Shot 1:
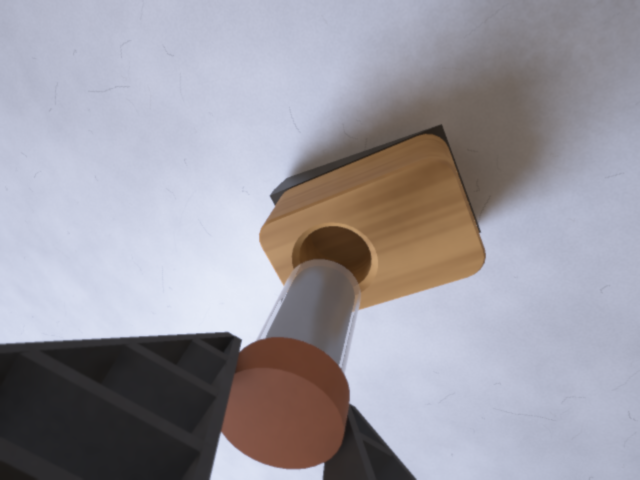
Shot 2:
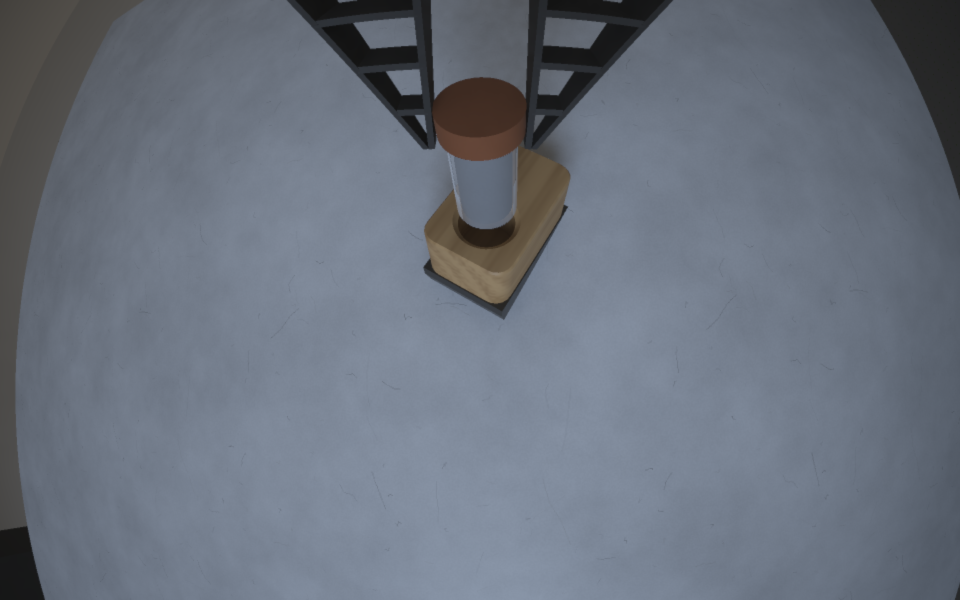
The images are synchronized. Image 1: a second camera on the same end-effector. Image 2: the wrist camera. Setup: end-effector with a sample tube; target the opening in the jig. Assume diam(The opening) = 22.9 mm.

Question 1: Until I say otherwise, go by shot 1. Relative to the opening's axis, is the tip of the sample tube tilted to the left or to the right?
Right
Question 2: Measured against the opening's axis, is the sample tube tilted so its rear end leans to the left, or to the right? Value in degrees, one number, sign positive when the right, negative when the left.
-2.5
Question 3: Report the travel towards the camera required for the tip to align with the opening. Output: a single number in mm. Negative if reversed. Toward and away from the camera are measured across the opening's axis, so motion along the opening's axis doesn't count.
+3
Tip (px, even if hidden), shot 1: (323, 291)
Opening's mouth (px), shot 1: (334, 262)
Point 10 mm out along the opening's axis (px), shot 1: (329, 279)
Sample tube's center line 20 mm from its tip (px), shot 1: (308, 333)
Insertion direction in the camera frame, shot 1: [0.16, -0.44, 0.88]
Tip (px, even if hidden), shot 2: (487, 205)
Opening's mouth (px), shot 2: (486, 219)
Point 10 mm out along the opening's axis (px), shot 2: (486, 204)
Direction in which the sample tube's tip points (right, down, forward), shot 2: [0.06, 0.39, 0.92]
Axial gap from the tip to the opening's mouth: 13 mm
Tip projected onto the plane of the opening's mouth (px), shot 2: (487, 225)
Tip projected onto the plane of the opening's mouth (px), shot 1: (330, 268)
